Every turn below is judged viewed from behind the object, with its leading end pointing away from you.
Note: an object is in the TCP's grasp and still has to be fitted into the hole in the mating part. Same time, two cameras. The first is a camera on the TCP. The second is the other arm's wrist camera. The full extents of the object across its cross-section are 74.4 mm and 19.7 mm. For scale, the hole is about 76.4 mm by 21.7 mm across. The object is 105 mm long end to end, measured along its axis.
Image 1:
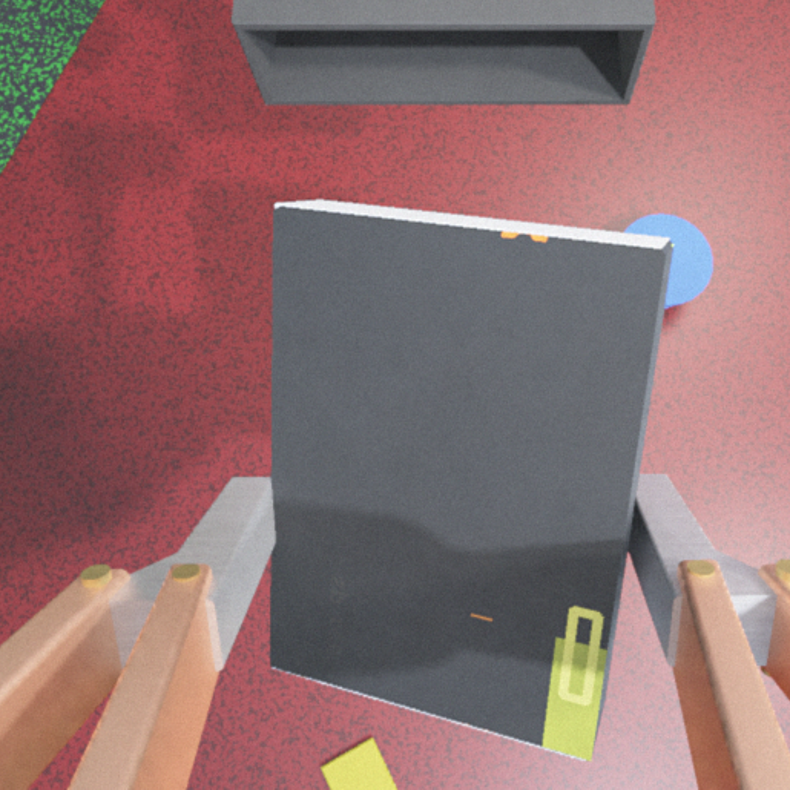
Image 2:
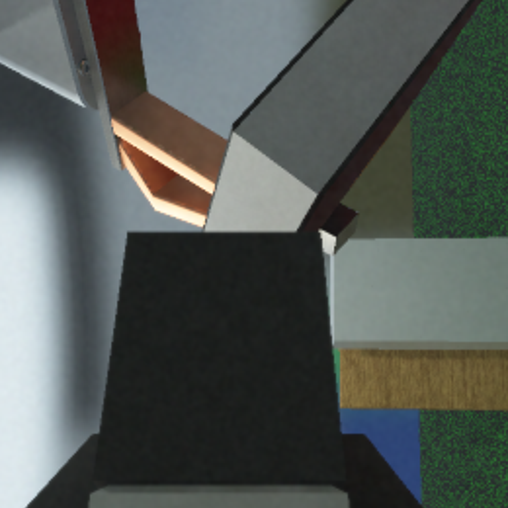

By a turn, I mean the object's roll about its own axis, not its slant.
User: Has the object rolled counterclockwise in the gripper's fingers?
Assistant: Yes
